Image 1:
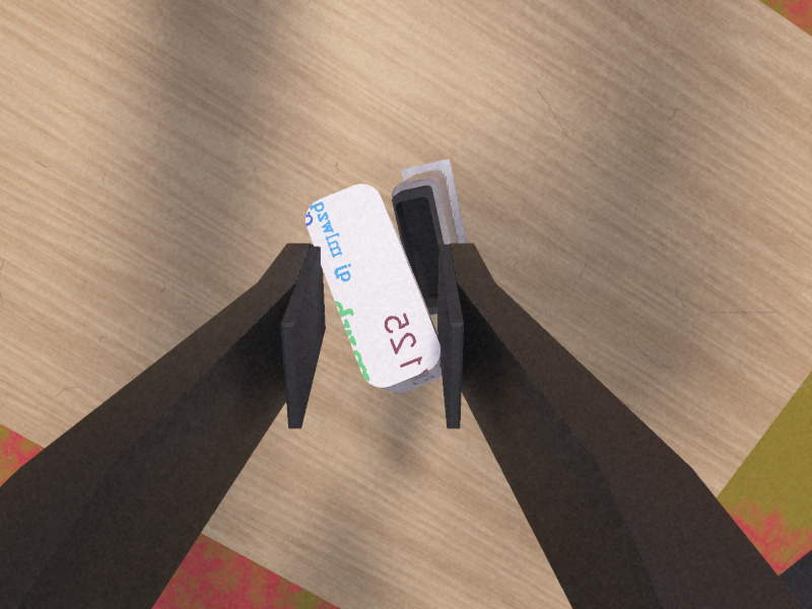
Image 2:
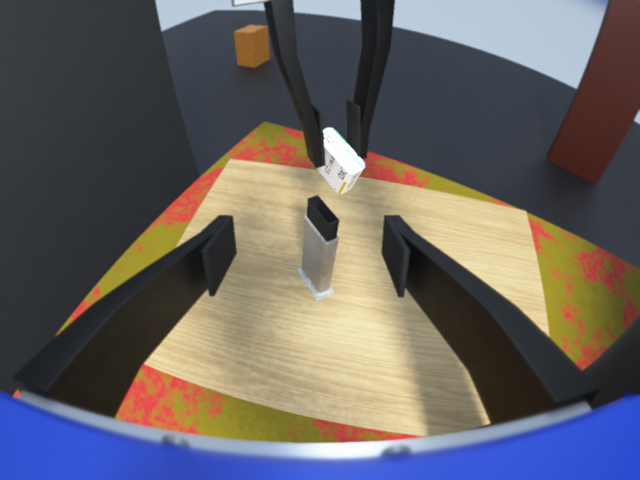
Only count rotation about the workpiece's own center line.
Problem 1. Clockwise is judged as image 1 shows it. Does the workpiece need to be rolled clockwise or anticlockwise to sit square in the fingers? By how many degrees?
clockwise, 21°
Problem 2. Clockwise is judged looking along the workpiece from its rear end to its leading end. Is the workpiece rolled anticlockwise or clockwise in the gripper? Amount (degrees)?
anticlockwise, 21°
